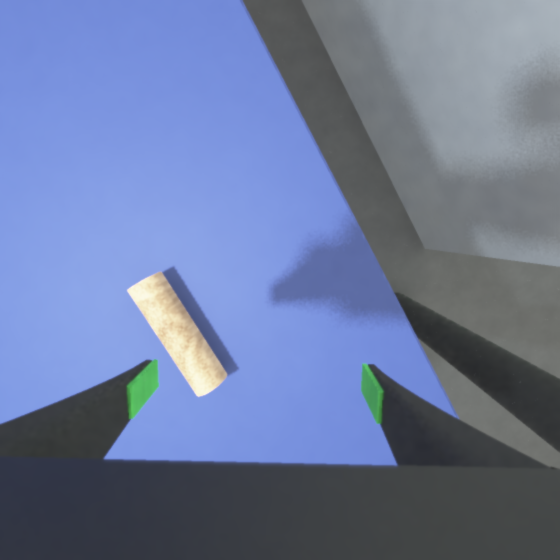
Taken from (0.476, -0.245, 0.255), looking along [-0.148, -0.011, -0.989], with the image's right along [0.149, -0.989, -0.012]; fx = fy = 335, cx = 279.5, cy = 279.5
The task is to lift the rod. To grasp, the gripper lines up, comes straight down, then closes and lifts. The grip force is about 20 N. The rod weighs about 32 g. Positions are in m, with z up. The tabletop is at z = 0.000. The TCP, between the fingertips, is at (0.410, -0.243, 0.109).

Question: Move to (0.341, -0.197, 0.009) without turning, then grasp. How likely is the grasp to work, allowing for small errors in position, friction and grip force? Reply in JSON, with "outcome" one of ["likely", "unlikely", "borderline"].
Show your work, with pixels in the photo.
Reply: Open fingertips: (138, 391) and (257, 394)
Their height above the table: 0.009 m
Way in: clear.
The fingers overlap it by 0.016 m from their tips.
They only catch its edge, so the first finger pushes it aside.
Answer: {"outcome": "unlikely"}

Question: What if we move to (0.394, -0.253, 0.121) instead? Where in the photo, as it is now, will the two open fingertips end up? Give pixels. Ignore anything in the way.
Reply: (166, 420) and (382, 425)

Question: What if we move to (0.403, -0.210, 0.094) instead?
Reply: (102, 363) and (285, 366)

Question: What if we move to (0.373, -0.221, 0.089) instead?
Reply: (124, 413) and (298, 417)

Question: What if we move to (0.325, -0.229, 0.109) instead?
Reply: (114, 527) and (301, 532)
